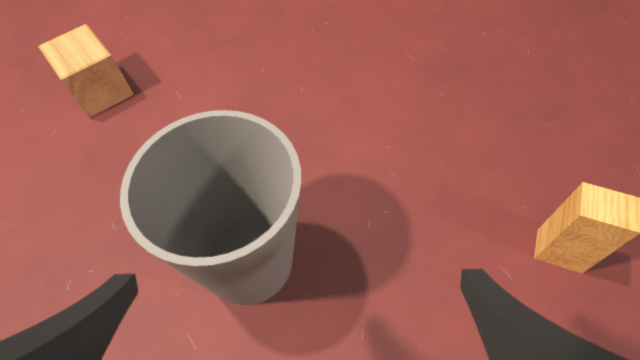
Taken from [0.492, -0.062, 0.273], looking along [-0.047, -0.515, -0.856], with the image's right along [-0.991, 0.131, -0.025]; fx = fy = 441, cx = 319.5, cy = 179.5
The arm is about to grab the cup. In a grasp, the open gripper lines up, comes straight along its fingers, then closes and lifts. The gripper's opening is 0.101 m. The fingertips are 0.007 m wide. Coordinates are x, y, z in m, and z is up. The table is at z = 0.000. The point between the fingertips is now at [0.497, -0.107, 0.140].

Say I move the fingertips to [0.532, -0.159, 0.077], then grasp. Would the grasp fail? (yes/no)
no

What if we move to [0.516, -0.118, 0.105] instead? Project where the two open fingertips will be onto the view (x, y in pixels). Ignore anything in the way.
[123, 290] and [381, 287]

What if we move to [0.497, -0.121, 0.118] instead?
[162, 265] and [435, 261]

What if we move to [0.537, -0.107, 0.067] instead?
[107, 345] and [332, 343]

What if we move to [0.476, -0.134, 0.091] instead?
[232, 252] and [462, 249]

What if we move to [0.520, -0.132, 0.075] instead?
[142, 280] and [359, 277]

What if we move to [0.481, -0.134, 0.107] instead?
[210, 238] and [457, 235]

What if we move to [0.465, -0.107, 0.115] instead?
[248, 292] and [528, 288]

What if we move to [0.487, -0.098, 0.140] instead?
[165, 306] and [499, 301]
